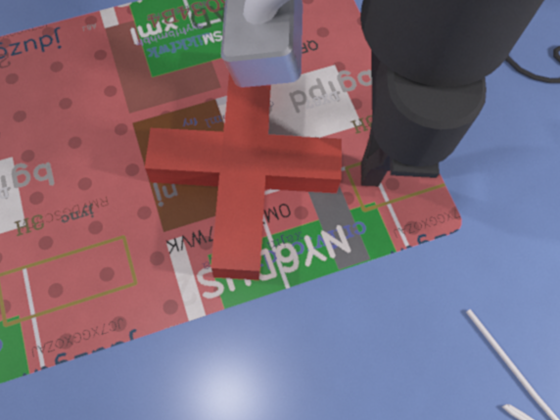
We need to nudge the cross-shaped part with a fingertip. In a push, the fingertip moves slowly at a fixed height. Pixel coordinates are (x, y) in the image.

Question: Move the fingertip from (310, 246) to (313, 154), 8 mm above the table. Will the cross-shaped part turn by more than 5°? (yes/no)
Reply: yes

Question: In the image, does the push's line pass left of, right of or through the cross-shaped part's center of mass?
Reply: Right of it

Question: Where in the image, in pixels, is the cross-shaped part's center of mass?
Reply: (244, 160)

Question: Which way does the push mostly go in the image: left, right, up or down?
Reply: up
